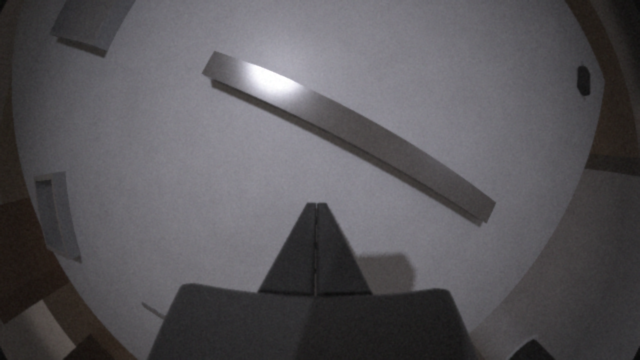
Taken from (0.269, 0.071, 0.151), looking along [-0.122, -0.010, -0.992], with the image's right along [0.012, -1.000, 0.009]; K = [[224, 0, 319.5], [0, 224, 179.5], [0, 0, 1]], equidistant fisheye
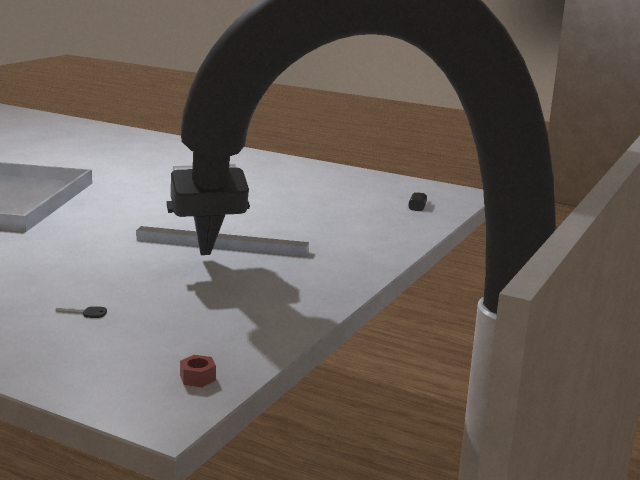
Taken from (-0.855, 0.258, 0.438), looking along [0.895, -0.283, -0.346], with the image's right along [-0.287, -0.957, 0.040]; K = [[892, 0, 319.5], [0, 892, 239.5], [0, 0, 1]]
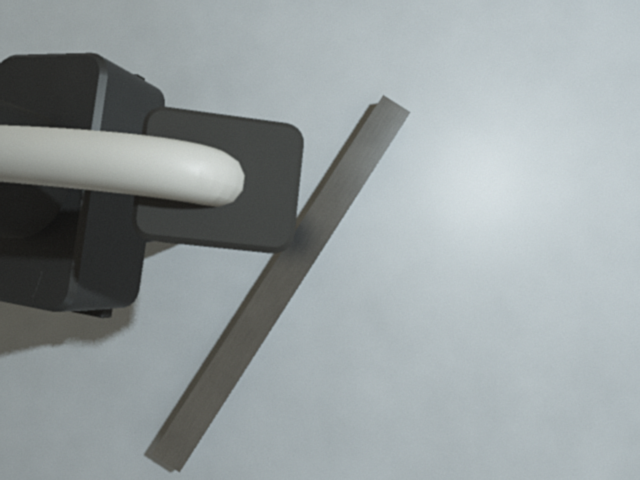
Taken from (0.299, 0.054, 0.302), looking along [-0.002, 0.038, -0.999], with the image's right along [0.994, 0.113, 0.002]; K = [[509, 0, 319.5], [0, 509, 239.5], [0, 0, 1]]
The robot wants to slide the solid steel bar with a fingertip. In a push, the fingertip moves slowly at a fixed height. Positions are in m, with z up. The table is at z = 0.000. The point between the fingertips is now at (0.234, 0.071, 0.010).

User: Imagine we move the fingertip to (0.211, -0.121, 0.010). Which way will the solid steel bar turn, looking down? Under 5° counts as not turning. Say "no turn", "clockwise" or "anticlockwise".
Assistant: no turn

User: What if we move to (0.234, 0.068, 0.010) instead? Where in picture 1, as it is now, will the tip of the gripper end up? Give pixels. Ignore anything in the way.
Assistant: (321, 207)

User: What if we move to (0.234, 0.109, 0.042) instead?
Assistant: (244, 220)
